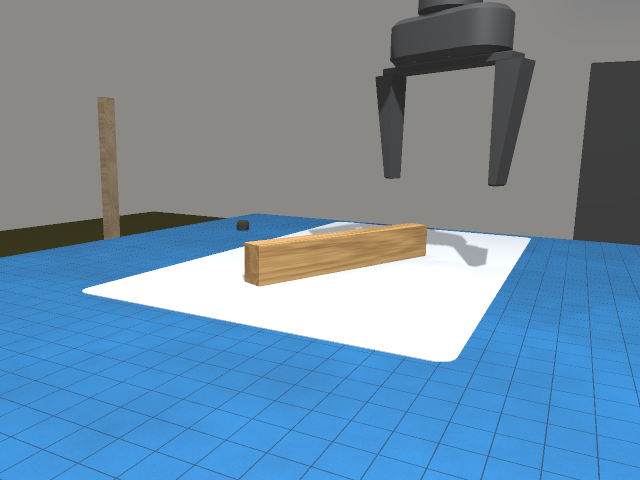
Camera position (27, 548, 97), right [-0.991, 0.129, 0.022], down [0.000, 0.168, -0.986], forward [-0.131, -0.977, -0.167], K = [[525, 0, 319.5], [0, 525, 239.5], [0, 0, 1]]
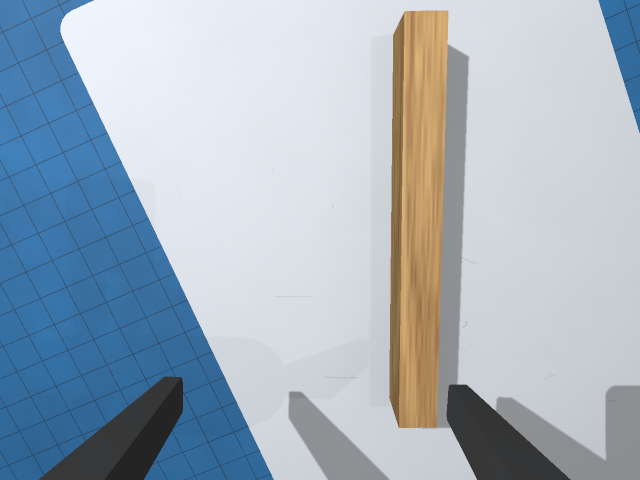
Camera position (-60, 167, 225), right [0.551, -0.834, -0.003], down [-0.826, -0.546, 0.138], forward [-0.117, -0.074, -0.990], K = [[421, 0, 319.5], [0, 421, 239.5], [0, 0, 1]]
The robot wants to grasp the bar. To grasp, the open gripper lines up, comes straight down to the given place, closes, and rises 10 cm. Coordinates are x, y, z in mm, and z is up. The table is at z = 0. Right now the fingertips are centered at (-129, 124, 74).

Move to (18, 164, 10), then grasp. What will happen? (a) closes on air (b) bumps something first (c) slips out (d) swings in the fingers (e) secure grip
e
